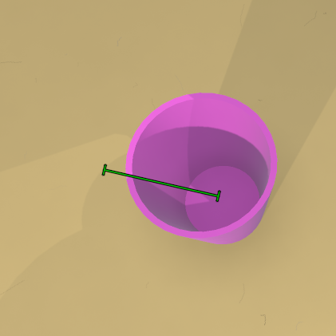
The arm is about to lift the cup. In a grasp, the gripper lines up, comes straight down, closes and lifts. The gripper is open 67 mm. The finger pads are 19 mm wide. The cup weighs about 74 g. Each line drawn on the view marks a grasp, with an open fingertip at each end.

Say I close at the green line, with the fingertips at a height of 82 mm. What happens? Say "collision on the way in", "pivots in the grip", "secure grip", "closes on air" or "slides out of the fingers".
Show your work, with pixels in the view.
Open fingertips: (104, 169) and (218, 196)
Way in: clear.
The fingers overlap it by 14 mm from their tips.
Width at the pads: 11 mm
Once gripped, the pads press on it about 5° from head-on.
Weight: about 74 g
Center of mass: (214, 186), 38 mm horizontally from the middle of where it's gripped
The pads can hold that.
Answer: secure grip
